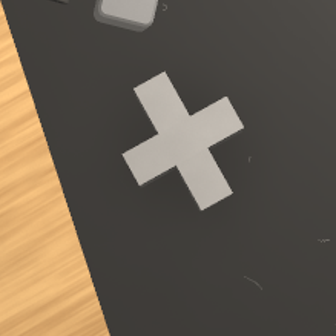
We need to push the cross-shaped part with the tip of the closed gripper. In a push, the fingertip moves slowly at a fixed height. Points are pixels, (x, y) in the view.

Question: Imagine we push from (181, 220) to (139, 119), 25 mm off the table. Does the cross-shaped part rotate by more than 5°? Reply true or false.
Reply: true
